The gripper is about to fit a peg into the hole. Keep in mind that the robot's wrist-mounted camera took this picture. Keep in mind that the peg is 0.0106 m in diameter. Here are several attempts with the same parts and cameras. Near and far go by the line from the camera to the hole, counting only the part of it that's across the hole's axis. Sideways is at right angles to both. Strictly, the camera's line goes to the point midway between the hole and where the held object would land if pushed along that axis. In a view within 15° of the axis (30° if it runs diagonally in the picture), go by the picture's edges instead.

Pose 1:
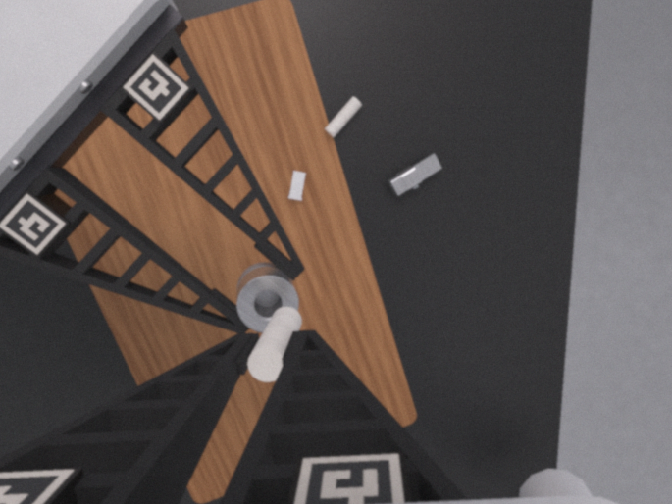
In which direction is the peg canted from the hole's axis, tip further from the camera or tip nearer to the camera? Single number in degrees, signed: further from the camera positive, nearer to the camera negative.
+4.1
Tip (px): (286, 320)

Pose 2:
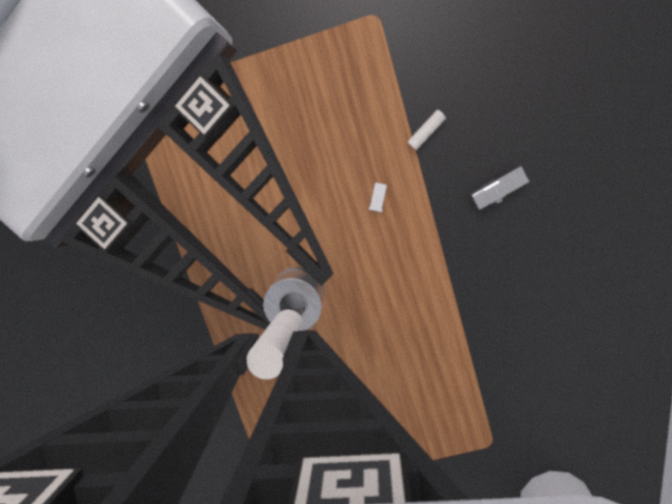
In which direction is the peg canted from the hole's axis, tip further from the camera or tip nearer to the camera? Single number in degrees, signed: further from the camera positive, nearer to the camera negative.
+2.7
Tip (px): (288, 324)

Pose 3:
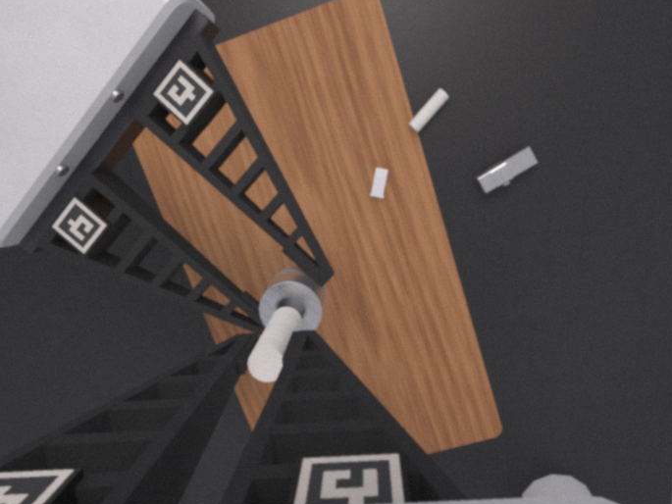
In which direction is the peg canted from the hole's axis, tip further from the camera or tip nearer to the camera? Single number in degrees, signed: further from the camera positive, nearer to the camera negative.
+1.9
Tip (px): (286, 320)

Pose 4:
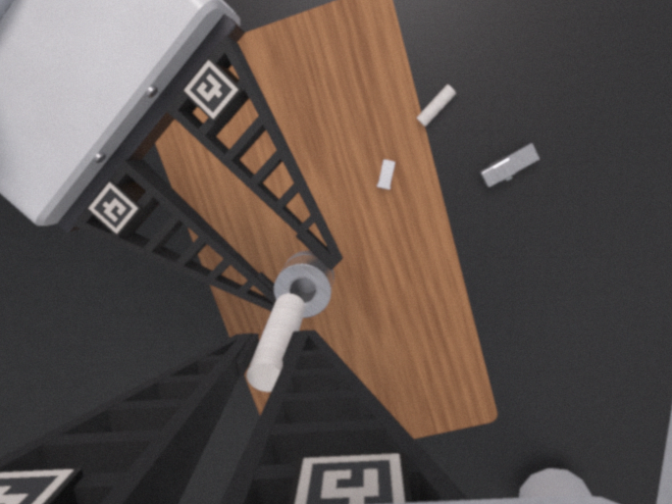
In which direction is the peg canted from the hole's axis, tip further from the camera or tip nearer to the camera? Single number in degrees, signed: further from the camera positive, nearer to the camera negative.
-12.2
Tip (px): (290, 306)

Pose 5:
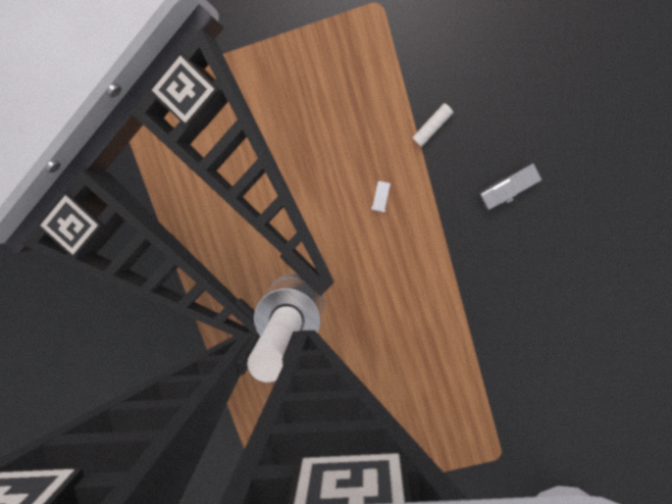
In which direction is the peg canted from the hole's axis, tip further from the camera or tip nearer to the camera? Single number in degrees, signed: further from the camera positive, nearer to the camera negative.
0.0
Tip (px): (286, 320)

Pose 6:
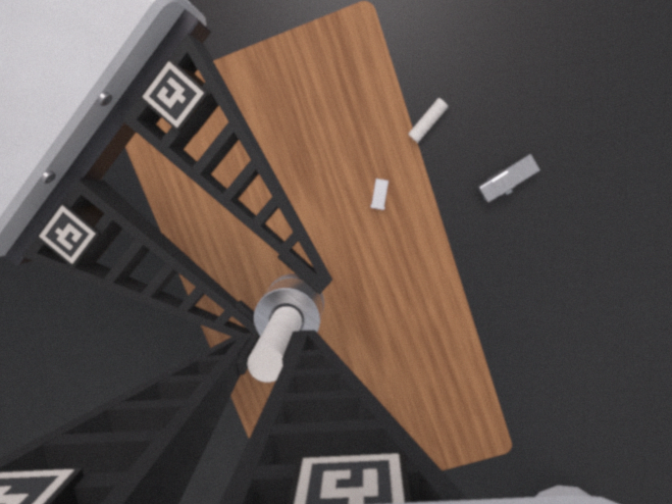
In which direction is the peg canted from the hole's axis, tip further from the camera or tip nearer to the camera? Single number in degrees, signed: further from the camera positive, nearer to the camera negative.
0.0
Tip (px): (286, 320)

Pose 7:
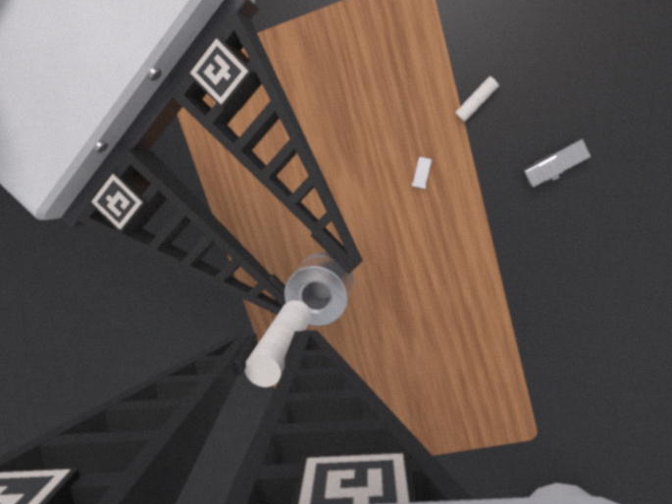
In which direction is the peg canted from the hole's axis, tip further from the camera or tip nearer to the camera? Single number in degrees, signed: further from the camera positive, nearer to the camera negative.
-4.6
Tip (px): (296, 313)

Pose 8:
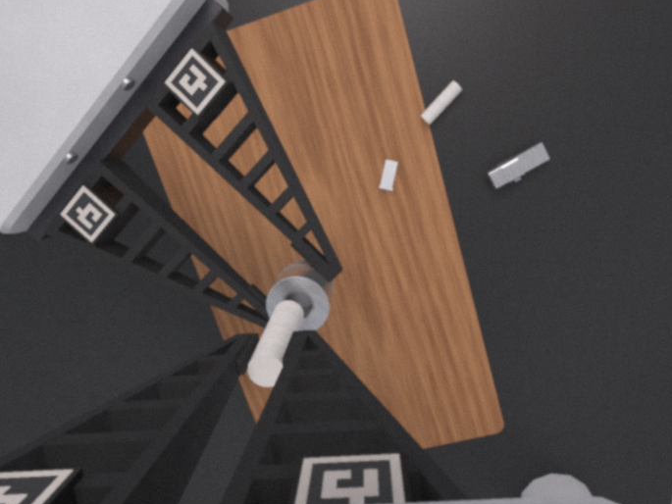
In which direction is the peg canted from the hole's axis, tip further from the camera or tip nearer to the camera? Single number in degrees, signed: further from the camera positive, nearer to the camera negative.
-3.8
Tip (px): (288, 313)
